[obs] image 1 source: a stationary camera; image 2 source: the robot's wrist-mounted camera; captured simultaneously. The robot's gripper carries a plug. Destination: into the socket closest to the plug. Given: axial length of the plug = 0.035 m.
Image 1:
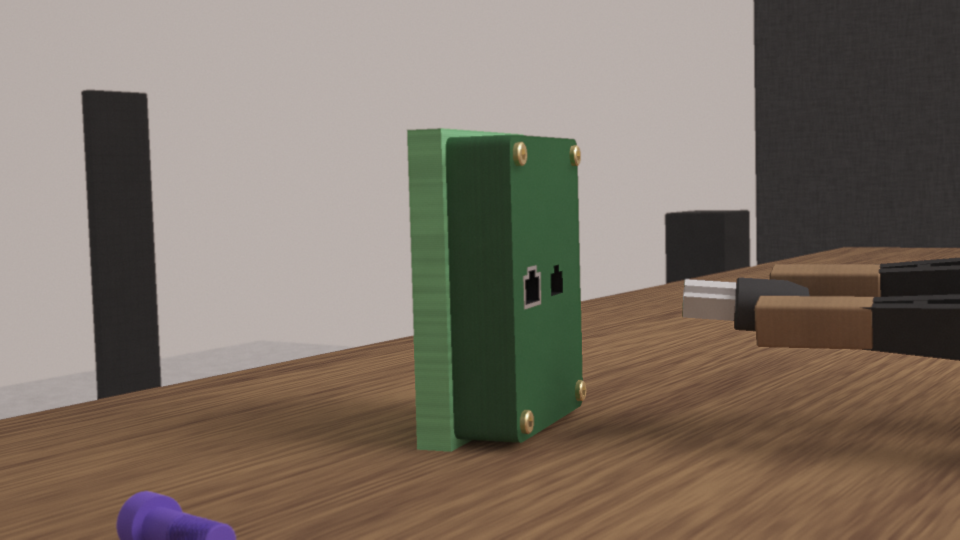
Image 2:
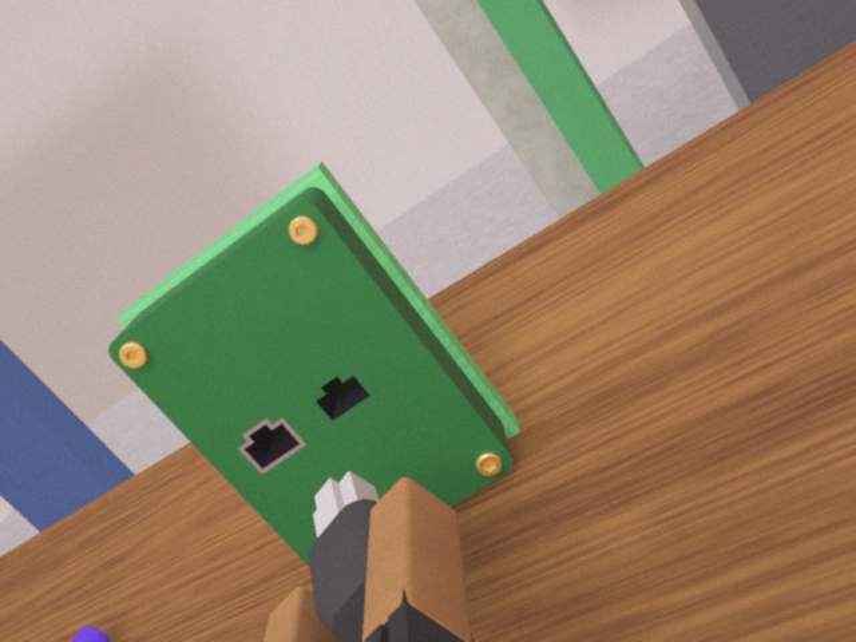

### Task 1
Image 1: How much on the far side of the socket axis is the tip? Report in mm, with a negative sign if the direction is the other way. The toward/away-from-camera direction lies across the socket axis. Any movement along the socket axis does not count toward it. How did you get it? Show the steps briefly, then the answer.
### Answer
Image 1: tip at (683, 299), socket at (556, 283)
Image 2: tip at (343, 499), socket at (342, 398)
Let g be the gap along the axis, d the offset away from image 1's camera, and s the offset downward in image 1
s ≈ 4.6 mm
In image 1 it looks 37.1 mm out along the axis: 0.95 g + 0.31 d = 37.1
In image 2 it looks 3.4 mm across the axis (right is positive): 0.76 d + 0.65 s = 3.4
Solving: g = 38.9 mm, d = 0.5 mm
Answer: 0.5
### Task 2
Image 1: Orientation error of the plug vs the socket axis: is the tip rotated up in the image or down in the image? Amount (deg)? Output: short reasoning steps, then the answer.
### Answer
Tip at (683, 299)
20 mm back along its center line: (752, 304)
If it were straight, that would be at (752, 300)
The difference has a component of 4.0 px down in the image
At about 3.46 px/mm, that's 4.0 / 3.46 = 1.2 mm
Its rear end leans asin(1.2 / 20) = 3° that way, so its tip points up in the image
Answer: 3° up
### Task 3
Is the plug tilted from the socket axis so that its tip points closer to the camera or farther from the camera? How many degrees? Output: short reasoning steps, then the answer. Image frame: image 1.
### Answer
If it were straight, the plug would be seen about 78° from end-on
It's seen about 89° from end-on
Its rear end leans 89 - 78 = 11° farther from the camera, so its tip points closer to the camera
Answer: 11° closer
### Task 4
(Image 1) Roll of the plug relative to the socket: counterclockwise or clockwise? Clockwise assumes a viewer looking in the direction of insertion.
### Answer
Counterclockwise
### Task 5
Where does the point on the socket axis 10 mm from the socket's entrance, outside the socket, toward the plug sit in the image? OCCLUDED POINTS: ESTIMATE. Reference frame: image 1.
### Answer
(588, 283)
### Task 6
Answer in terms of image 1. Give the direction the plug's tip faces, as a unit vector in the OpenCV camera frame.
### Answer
[-0.98, -0.06, 0.19]
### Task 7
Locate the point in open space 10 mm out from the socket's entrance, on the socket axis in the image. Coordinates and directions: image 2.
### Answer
(339, 417)
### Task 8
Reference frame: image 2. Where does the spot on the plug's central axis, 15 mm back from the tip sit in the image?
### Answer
(354, 541)
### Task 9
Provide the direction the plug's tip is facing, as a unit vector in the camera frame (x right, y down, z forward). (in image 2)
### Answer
[-0.23, -0.29, 0.93]
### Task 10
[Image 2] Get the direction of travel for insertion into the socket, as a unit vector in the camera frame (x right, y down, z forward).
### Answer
[-0.03, -0.35, 0.94]
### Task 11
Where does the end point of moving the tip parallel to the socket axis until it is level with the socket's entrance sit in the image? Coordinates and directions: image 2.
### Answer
(354, 411)
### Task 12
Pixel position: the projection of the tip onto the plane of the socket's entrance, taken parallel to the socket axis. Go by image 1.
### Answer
(557, 298)
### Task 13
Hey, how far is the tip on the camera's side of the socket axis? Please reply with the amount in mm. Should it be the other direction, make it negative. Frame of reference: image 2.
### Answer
-3.3
